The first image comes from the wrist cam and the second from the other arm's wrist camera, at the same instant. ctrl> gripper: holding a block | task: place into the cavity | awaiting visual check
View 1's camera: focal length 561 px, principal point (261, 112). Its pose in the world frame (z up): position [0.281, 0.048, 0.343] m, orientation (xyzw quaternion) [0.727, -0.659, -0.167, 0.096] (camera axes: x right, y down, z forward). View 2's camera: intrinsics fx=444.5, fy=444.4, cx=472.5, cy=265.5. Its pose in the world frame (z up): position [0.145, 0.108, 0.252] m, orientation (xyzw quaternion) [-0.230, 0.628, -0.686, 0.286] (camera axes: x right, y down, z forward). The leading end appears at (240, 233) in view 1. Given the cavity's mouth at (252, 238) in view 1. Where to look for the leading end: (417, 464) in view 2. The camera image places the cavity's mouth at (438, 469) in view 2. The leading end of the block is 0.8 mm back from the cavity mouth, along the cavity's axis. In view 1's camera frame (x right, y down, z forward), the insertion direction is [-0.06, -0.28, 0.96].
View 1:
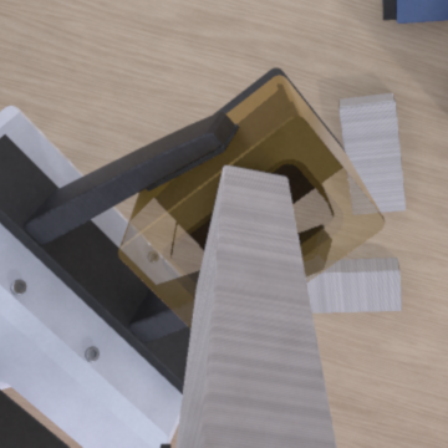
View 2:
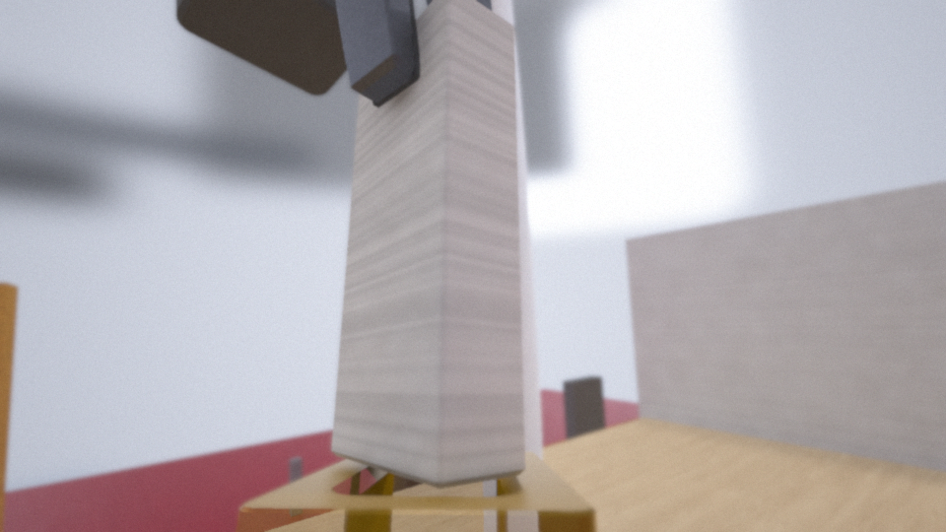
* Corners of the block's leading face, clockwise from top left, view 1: (226, 167), (283, 178), (253, 294), (200, 285)
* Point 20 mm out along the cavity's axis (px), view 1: (257, 286)
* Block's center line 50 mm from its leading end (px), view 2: (426, 179)
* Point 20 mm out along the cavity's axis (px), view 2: (441, 345)
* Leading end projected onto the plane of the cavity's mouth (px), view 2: (416, 469)
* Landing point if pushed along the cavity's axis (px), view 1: (240, 231)

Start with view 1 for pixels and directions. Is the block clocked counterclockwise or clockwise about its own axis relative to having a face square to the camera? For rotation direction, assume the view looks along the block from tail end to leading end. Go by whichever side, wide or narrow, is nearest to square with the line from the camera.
Clockwise

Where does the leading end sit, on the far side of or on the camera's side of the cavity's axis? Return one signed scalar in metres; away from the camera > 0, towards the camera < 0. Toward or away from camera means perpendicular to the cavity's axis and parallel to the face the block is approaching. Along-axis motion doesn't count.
-0.0022

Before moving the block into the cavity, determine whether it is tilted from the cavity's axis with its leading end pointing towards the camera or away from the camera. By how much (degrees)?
Towards, 1°

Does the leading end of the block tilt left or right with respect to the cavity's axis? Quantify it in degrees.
Right, 2°

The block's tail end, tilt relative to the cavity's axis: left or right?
Left

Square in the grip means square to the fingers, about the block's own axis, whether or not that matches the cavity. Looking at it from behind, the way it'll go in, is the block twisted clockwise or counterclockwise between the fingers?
clockwise

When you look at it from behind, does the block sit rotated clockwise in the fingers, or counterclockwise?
clockwise

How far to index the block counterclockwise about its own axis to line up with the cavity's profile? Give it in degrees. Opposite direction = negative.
-39

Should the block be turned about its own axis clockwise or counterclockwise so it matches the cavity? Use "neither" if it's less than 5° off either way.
Clockwise

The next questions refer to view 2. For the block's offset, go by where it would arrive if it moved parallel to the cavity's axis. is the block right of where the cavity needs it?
no

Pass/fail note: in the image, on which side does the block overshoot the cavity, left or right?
Left
